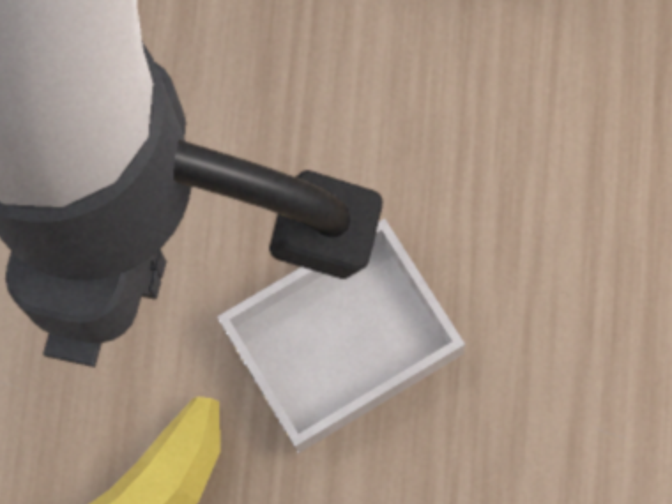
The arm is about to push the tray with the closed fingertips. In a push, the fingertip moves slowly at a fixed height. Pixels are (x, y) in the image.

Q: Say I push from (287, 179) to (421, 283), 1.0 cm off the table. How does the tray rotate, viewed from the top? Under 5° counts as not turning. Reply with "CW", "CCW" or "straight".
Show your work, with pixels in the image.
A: In the image, it goes mostly right.
The center of mass is at (341, 337).
The push's line passes above the center of mass.
Pushing right, above the center of mass, turns it clockwise.
Answer: CW
